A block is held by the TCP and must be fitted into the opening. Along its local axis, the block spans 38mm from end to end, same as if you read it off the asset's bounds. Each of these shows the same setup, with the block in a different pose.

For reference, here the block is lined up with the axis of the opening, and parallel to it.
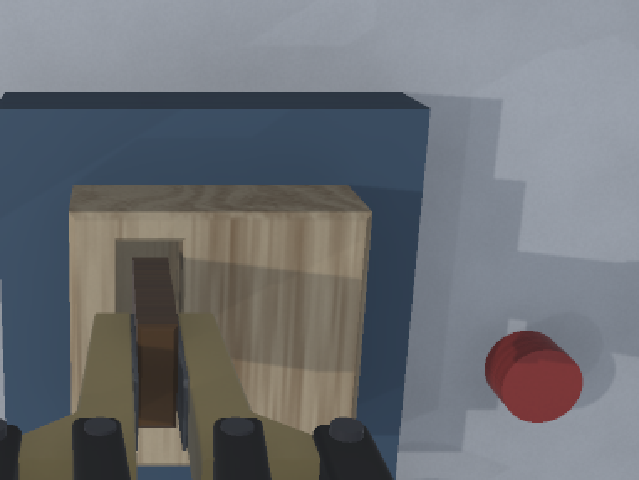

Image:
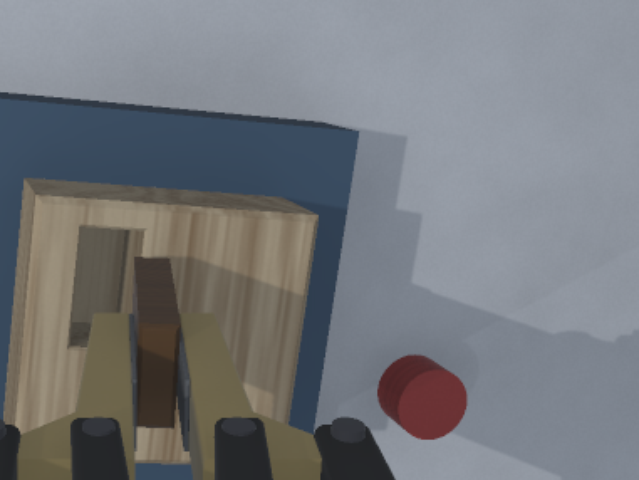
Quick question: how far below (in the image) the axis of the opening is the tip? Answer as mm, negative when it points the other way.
1.8

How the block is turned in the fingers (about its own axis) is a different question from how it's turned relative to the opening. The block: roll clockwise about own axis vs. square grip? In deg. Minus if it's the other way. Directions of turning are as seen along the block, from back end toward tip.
2.1

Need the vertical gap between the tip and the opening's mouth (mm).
4.0

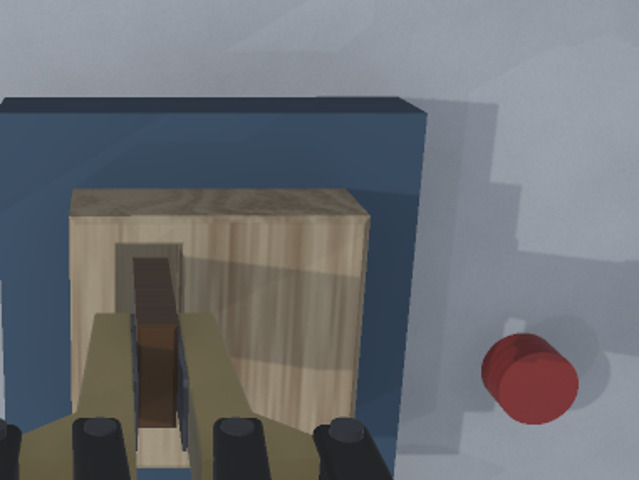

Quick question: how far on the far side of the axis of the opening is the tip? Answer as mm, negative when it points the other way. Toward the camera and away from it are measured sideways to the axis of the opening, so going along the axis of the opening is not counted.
-1.2

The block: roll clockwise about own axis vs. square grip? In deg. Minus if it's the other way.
0.0

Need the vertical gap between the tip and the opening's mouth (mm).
1.2

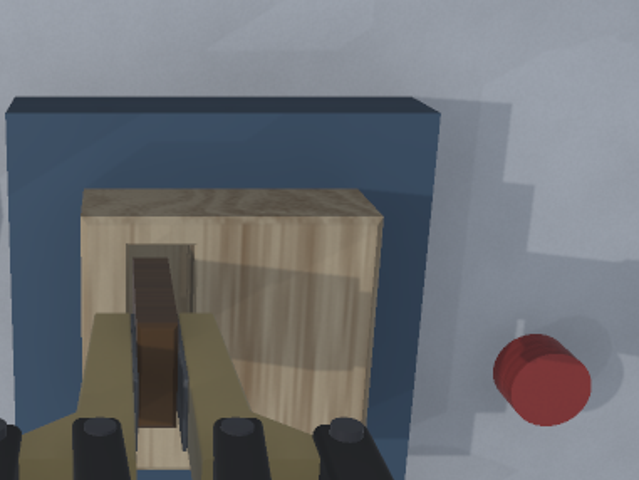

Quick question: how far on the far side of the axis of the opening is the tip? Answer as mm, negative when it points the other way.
-1.2

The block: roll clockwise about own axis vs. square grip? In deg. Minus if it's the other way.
0.0

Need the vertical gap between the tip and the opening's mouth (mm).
0.2

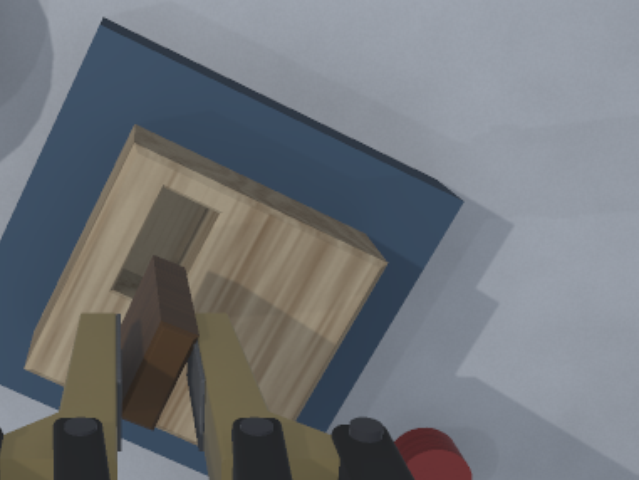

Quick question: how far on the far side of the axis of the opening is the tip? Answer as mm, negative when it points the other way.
6.1

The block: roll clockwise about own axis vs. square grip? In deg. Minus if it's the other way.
23.1

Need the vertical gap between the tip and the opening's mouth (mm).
13.5

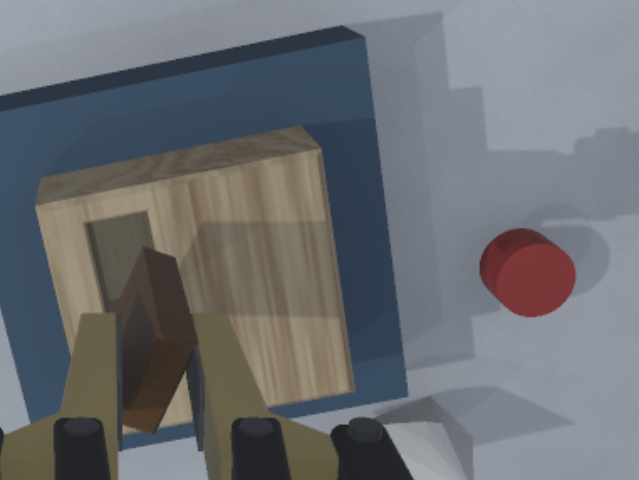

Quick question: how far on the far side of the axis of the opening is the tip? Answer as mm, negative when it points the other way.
-0.2

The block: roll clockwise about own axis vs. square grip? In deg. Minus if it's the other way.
21.7

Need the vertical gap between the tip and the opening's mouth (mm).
11.2

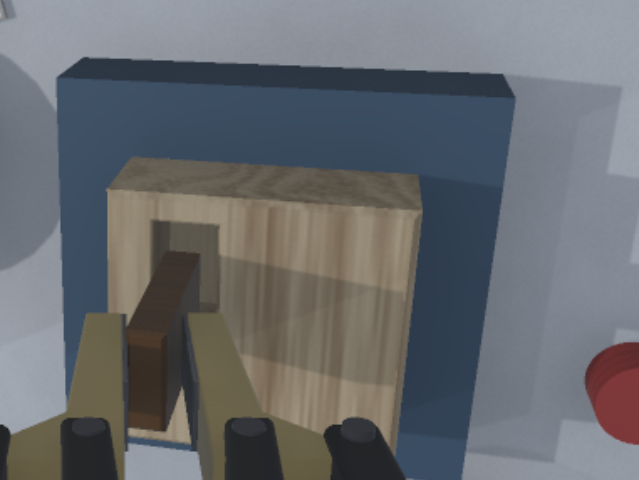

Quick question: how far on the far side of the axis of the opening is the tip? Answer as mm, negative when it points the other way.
2.4

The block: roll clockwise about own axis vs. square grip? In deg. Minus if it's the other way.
-0.6

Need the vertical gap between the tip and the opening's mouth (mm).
0.2

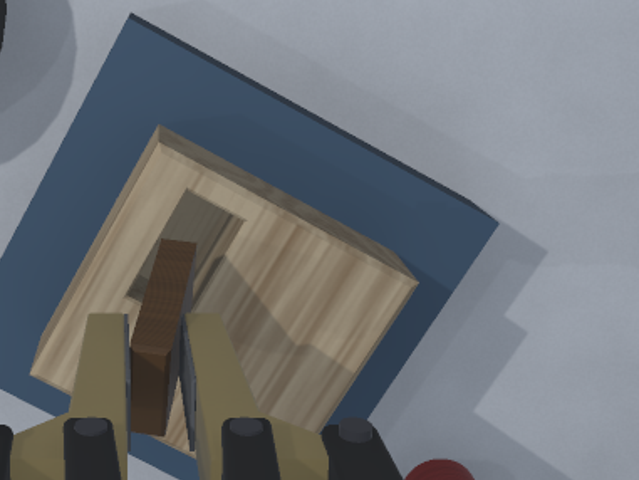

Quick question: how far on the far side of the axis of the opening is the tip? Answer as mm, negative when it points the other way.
3.2

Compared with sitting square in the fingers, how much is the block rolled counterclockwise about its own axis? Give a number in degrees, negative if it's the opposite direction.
-1.8

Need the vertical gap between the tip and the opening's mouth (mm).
3.3
